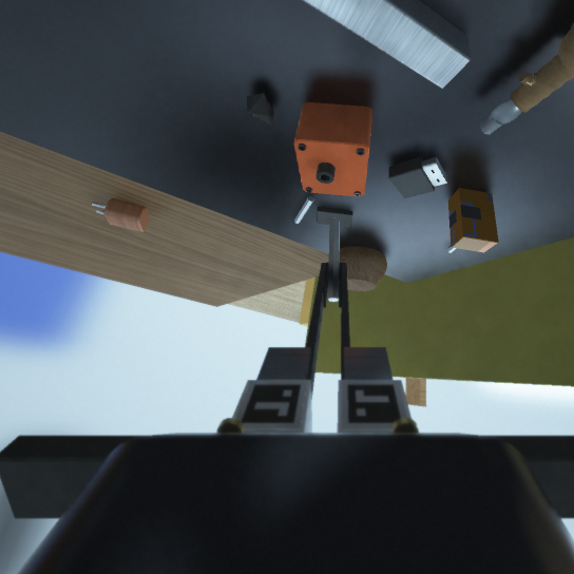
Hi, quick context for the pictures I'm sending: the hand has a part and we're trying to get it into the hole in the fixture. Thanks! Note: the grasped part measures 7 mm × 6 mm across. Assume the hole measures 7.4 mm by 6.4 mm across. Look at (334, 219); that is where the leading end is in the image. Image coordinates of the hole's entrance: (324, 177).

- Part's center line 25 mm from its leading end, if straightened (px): (329, 255)
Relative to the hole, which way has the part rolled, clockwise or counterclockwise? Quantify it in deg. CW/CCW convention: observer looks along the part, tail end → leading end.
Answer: Hard to tell from this view: somewhere between 2° clockwise and 38° counterclockwise. I'd look again from closer, or from another side.
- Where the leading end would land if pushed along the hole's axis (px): (339, 181)
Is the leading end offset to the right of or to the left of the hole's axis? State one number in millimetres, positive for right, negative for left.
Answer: 10.6
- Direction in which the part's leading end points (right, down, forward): [0.00, -0.87, 0.50]
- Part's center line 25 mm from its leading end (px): (334, 254)
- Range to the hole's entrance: 21.5 cm
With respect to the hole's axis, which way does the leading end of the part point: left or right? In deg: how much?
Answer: 6° left
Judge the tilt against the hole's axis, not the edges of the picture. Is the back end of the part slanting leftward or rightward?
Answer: It slants rightward.
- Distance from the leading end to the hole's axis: 10.7 mm
